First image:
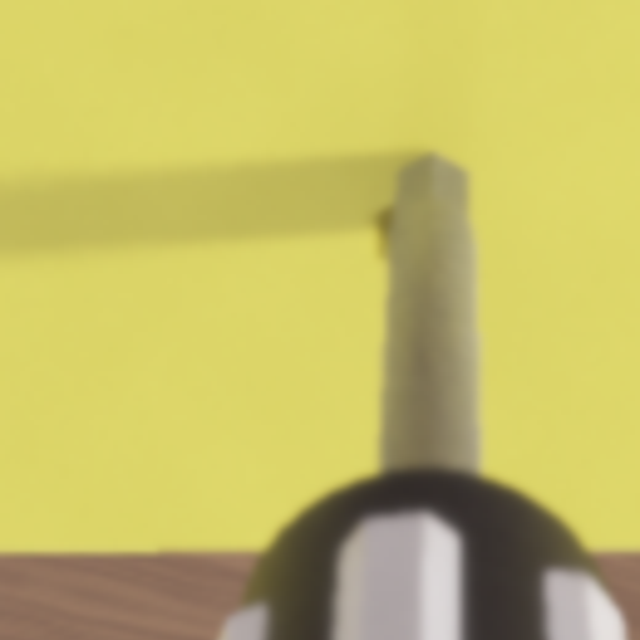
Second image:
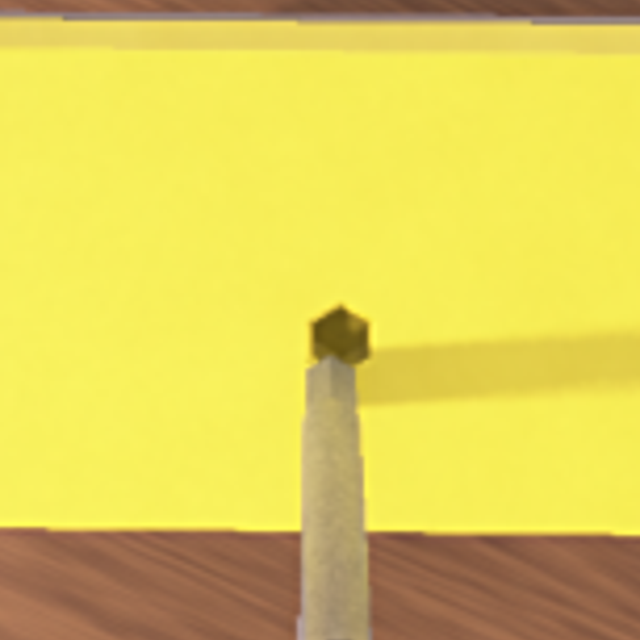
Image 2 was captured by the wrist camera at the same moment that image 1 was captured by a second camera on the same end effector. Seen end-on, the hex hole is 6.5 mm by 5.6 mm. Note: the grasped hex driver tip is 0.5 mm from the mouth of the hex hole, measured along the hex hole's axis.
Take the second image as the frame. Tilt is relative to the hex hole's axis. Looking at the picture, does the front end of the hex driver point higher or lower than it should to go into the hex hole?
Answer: higher

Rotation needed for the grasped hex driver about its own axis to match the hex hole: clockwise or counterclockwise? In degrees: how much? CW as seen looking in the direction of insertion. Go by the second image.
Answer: 0°

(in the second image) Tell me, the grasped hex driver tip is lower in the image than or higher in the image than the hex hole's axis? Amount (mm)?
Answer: 4 mm lower

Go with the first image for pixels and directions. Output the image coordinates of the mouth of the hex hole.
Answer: [417, 238]

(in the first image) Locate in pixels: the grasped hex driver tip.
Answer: [432, 190]

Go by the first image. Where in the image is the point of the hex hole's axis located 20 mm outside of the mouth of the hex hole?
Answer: [422, 391]

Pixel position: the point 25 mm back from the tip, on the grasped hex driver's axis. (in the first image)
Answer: [431, 330]

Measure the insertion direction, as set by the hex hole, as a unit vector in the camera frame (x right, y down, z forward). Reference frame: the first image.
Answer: [-0.03, -0.69, 0.72]

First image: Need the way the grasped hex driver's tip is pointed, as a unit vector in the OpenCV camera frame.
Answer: [-0.01, -0.58, 0.81]

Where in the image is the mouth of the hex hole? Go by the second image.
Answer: [341, 341]

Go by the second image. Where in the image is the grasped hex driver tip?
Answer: [330, 382]

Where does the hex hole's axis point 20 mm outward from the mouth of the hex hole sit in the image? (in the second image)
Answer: [339, 401]

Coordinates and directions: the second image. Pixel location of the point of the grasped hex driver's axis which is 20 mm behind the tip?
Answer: [332, 475]

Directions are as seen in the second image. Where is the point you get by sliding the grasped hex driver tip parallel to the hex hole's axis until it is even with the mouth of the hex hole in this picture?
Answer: [330, 380]

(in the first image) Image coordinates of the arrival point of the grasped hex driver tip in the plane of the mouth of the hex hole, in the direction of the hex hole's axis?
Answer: [432, 187]

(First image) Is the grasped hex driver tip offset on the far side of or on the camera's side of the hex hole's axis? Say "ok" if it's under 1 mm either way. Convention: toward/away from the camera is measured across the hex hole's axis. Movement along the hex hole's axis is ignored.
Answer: camera's side

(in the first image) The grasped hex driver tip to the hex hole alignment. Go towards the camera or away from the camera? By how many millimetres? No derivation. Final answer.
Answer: 4 mm away

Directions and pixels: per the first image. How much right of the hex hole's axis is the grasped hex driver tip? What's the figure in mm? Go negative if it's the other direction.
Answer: 1

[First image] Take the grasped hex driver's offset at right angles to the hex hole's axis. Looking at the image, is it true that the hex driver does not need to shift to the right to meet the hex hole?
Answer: Yes
